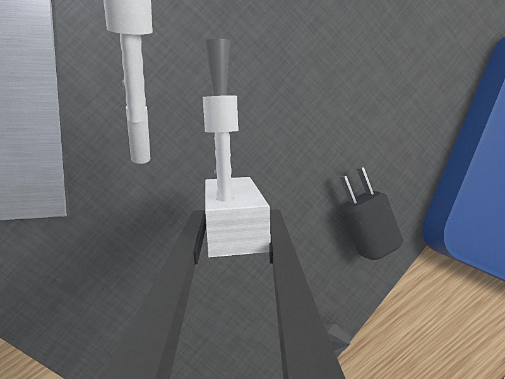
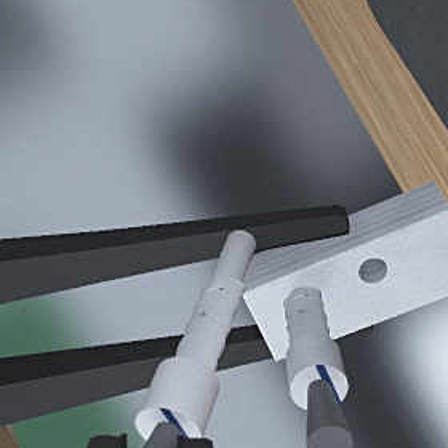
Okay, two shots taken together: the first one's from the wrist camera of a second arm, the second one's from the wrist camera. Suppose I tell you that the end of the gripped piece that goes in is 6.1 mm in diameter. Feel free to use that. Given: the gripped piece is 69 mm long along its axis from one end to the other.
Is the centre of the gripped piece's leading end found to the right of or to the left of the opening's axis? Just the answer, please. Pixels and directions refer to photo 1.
left

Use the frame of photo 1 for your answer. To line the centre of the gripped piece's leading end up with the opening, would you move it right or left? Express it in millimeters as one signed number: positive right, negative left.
29

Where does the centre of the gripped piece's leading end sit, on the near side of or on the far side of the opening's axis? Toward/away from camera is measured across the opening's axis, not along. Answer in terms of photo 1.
near side

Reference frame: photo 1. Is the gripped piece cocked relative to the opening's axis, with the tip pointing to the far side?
yes

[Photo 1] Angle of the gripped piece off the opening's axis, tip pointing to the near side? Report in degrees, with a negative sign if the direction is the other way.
-20.2

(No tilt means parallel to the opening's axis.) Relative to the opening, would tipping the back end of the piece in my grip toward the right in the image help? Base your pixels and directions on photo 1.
No

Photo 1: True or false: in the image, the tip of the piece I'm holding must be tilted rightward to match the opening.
True

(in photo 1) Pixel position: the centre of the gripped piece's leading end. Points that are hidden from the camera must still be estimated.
(140, 159)

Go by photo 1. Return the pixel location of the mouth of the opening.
(222, 187)

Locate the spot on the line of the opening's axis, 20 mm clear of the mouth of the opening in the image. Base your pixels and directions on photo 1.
(220, 139)

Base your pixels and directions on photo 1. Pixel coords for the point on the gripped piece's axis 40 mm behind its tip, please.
(129, 28)

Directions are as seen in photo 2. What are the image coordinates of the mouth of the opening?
(373, 271)

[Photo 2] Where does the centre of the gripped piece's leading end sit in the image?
(241, 241)

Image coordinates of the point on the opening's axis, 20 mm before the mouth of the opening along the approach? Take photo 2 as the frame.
(388, 315)

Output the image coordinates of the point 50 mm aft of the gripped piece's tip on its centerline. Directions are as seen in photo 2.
(170, 425)

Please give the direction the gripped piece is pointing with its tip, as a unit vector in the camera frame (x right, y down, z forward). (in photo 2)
[0.28, -0.72, 0.63]

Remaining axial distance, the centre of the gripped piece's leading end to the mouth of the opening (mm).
17 mm

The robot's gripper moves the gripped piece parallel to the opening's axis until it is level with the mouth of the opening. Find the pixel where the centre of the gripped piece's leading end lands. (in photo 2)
(239, 208)

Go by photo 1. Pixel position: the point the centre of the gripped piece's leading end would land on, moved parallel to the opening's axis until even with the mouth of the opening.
(146, 207)

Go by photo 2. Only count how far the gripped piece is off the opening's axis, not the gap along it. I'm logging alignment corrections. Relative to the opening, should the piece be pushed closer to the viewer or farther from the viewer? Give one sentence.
It should be pushed farther from the viewer.
